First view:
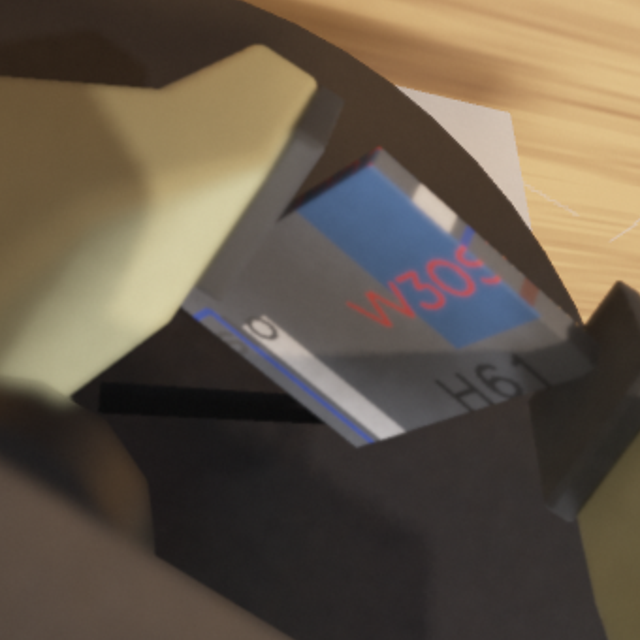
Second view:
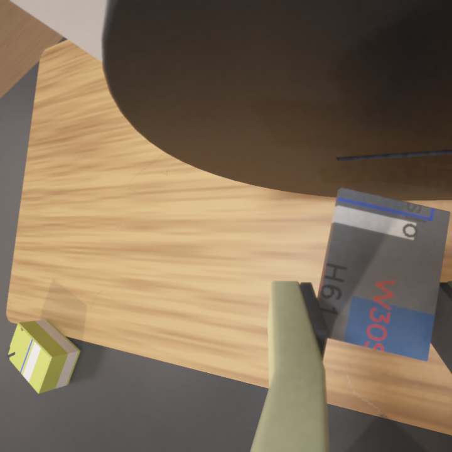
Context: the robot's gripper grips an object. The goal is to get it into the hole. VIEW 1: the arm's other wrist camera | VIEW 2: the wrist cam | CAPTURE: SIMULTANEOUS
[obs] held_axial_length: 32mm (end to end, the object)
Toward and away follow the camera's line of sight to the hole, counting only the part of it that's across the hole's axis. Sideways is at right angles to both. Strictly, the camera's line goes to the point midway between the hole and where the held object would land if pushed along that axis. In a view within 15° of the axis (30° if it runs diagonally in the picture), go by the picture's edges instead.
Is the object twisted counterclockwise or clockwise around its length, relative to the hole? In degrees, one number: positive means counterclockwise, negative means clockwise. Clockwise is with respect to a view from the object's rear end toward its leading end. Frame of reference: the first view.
-30

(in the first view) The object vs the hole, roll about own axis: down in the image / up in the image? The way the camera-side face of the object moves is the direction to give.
Up

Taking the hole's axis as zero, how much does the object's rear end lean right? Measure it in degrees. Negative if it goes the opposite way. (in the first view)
7

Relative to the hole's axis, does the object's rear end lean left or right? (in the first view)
Right

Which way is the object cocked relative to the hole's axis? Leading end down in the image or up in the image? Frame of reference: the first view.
Up

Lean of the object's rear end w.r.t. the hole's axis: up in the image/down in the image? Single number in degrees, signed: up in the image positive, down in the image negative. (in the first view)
-4

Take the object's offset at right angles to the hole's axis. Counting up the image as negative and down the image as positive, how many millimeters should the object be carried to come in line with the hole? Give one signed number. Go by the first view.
+0.9 mm

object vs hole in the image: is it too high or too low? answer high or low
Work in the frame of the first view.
high

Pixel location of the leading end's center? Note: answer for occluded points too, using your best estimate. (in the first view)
[266, 362]

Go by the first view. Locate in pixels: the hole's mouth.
[224, 404]

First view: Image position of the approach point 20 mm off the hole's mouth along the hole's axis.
[316, 333]

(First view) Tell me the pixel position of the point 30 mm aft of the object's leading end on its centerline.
[475, 268]

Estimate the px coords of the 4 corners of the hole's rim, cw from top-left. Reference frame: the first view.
[100, 381], [334, 396], [336, 425], [97, 413]

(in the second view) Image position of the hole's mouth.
[395, 155]

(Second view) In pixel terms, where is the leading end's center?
[393, 200]

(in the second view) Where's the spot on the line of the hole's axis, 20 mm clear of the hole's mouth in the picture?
[391, 246]

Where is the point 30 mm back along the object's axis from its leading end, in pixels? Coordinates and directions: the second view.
[369, 337]

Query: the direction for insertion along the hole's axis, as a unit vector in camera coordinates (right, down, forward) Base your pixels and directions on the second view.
[0.09, -0.99, 0.10]

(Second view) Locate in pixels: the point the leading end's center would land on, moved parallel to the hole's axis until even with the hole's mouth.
[395, 156]

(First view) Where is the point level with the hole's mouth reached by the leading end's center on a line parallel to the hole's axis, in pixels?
[224, 395]

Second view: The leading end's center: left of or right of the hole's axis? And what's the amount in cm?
0.00 cm
